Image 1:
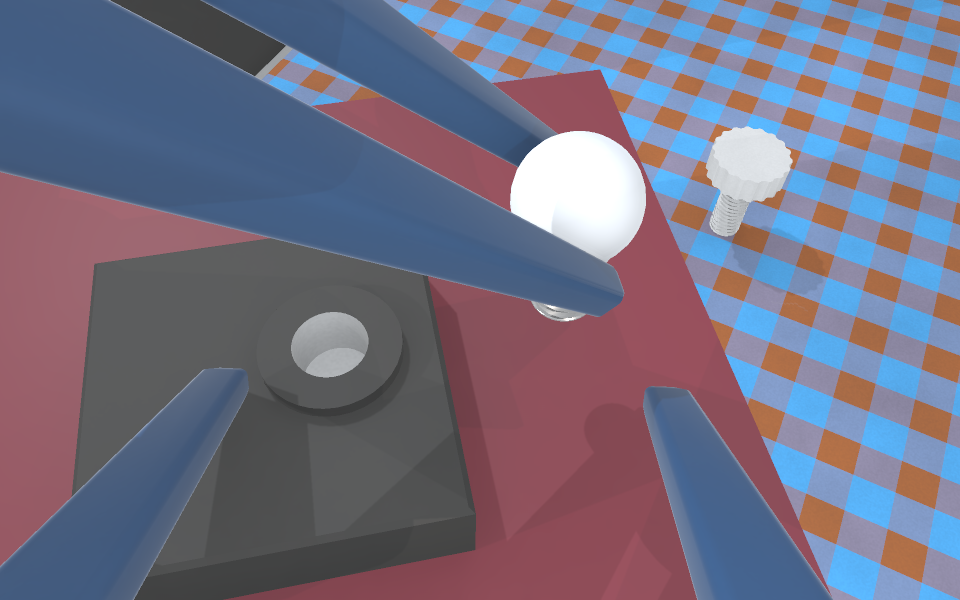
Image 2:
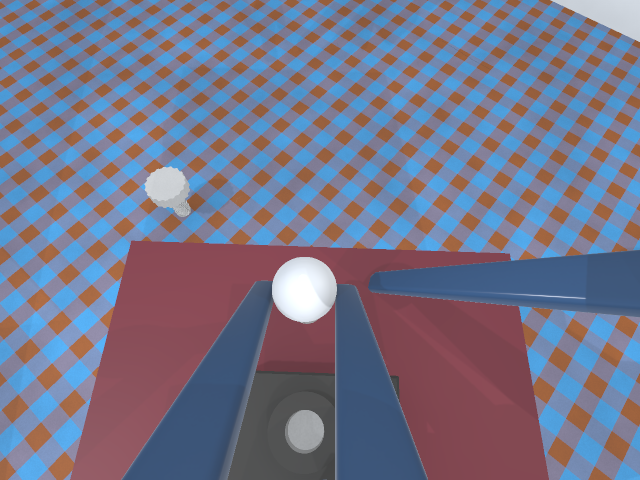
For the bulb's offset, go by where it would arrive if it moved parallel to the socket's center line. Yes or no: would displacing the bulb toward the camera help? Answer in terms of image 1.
Yes
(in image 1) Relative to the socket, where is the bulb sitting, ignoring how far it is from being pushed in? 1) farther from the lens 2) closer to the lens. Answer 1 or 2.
1
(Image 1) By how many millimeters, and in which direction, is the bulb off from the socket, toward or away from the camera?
6.9 mm away from the camera
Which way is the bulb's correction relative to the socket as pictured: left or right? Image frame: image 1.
Left
